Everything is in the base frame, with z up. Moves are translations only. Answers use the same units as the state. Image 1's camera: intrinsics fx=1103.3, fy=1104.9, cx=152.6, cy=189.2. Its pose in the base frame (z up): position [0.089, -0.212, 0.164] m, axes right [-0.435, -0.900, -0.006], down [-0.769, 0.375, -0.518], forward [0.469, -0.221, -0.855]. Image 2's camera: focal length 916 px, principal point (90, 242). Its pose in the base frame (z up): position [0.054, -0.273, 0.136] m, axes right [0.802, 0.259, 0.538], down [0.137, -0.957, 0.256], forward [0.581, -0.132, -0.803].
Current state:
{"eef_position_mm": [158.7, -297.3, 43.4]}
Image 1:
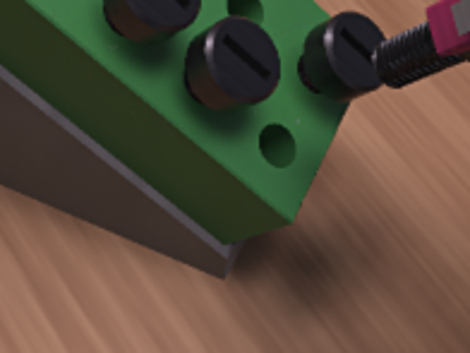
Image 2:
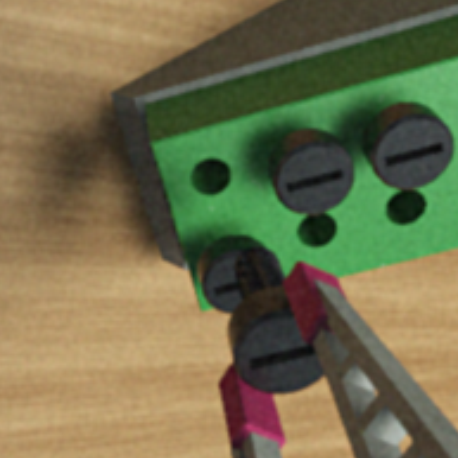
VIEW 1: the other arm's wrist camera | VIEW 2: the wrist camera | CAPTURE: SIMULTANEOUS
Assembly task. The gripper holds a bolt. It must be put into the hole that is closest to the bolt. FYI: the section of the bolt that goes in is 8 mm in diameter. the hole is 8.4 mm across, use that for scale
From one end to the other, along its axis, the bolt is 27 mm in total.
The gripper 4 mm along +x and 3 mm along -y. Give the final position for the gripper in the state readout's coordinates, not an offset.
[162.7, -300.3, 43.4]
